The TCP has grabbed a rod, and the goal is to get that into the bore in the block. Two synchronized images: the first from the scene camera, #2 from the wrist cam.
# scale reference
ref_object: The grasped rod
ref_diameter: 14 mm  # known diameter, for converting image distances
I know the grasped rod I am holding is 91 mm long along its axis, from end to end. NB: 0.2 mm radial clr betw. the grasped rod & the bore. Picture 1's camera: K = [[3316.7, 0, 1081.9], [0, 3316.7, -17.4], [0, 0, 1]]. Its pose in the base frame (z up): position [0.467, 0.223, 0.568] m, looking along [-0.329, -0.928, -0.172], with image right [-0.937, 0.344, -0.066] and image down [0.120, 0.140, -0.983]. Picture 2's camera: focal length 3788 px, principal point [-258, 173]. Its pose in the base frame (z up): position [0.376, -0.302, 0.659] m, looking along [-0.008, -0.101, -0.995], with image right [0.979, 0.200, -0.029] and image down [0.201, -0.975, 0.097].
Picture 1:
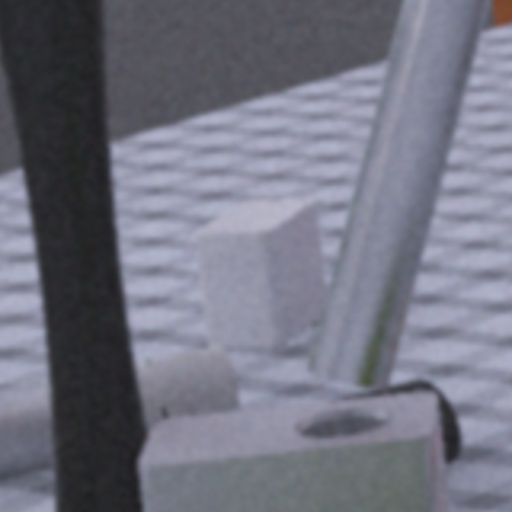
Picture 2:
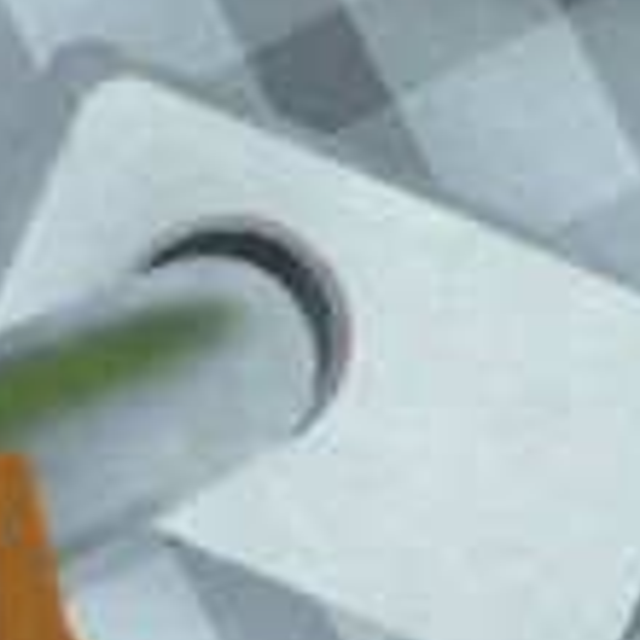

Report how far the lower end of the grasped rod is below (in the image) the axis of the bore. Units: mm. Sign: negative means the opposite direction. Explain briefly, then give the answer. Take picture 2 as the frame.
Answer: Tip at [212, 361], bore at [227, 336]
Gap along the axis ≈ 7.2 mm
Pushed straight in, it lands at [201, 346]
Its miss has a component of 9.8 px down in the image
Scale that way ≈ 14.73 px/mm
Offset = 9.8 / 14.73 = 0.7 mm
So: 0.7

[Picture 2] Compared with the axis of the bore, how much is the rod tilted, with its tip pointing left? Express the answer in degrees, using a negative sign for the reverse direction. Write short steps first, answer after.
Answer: Tip at [212, 361]
30 mm back along its center line: [67, 432]
If it were straight, that would be at [261, 437]
The difference has a component of 190.9 px left
At about 17.34 px/mm, that's 190.9 / 17.34 = 11.0 mm
Its rear end leans asin(11.0 / 30) = 22° that way, so its tip points right
So: -22
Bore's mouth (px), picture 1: [343, 422]
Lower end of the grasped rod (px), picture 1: [347, 378]
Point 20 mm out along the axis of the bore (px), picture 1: [331, 308]
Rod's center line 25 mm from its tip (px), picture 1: [385, 235]
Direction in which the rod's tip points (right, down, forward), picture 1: [-0.25, 0.97, -0.03]
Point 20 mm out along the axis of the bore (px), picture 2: [259, 381]
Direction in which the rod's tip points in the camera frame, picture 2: [0.39, -0.09, 0.91]
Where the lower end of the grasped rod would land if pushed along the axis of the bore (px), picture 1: [352, 419]

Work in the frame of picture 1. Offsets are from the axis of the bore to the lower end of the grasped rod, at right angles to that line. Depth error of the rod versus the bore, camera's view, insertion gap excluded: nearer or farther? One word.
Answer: farther

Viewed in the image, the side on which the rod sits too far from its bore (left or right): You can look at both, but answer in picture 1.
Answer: Right

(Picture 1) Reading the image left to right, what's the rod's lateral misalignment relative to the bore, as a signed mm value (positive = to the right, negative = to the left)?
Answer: +1.5 mm

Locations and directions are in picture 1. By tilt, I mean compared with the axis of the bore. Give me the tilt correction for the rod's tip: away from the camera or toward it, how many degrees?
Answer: Away from the camera, 7°
